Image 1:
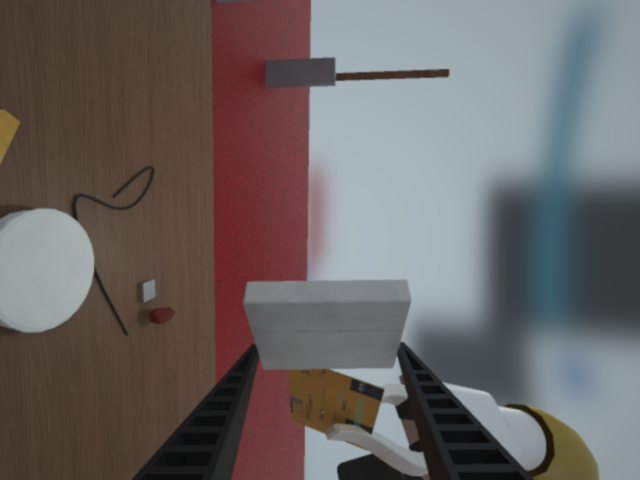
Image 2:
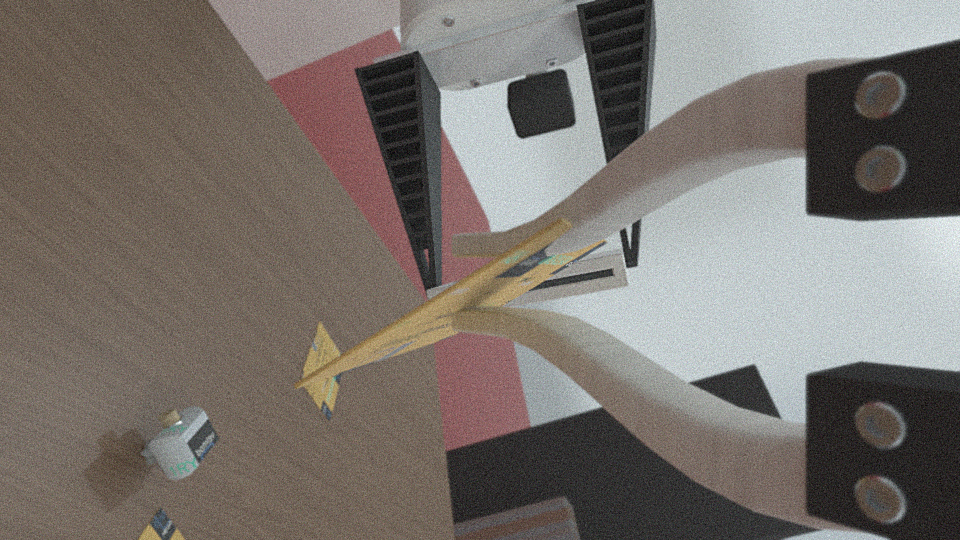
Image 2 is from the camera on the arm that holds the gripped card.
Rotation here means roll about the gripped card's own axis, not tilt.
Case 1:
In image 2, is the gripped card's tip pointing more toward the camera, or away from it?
away

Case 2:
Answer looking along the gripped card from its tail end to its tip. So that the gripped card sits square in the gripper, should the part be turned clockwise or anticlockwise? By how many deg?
31 deg clockwise

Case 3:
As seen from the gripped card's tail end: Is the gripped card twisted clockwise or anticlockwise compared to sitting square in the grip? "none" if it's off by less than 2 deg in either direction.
anticlockwise

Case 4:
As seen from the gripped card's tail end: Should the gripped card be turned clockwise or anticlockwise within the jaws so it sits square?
clockwise

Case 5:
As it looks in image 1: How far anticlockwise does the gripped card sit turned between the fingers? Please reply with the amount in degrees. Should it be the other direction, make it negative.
-31
